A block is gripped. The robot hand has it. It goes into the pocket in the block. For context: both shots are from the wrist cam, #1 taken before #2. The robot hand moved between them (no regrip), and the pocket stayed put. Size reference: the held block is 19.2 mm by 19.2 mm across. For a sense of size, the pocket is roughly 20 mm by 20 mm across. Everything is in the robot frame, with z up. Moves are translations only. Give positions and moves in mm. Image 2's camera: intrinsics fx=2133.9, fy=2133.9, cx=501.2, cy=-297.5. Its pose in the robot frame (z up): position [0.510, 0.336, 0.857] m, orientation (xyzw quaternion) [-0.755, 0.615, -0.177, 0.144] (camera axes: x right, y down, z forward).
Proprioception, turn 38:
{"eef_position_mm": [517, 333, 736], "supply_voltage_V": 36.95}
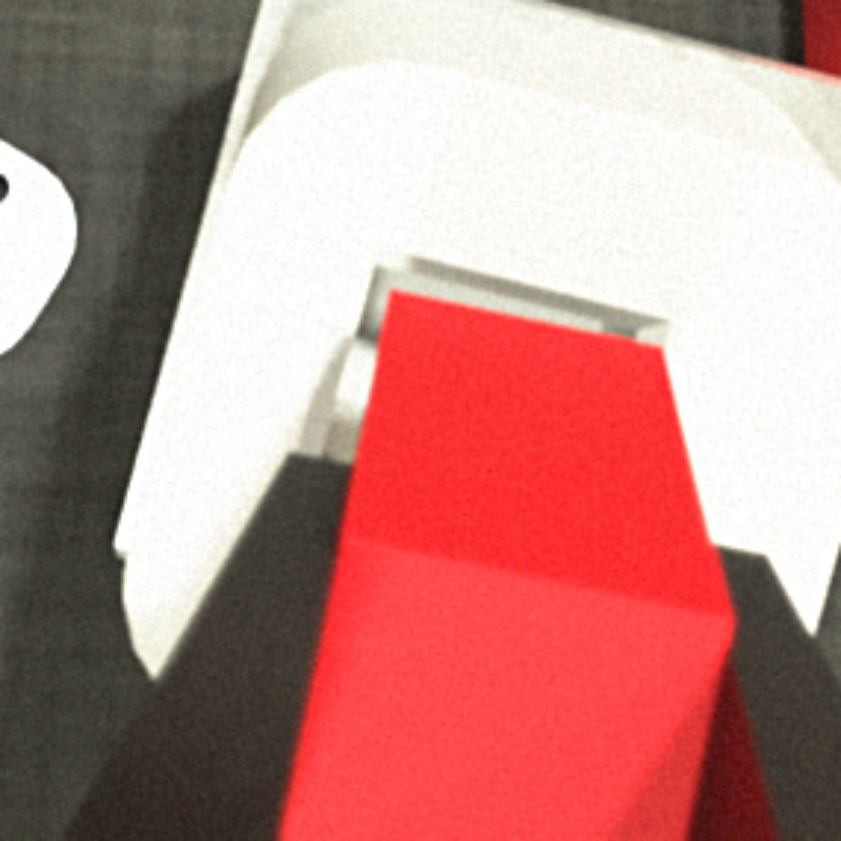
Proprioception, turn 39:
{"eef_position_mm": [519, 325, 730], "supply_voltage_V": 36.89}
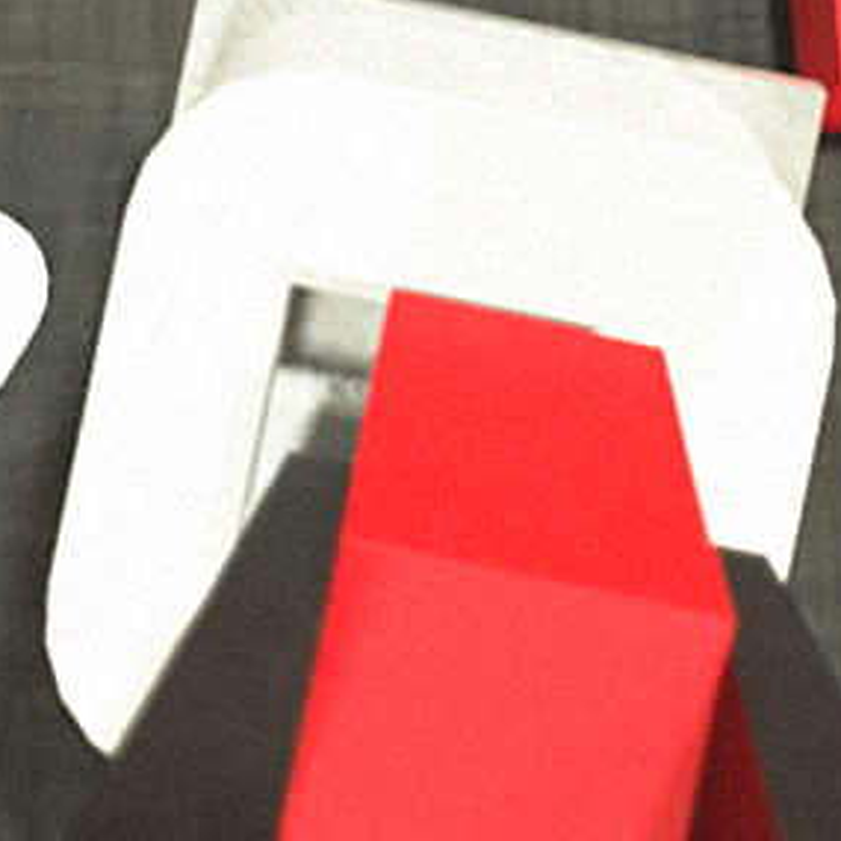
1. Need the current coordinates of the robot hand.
[519, 325, 730]
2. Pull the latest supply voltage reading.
36.89 V
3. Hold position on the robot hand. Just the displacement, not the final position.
[0, 0, 0]
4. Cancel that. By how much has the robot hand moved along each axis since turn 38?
[2, -8, -6]
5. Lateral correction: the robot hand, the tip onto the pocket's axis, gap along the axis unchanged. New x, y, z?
[517, 332, 729]
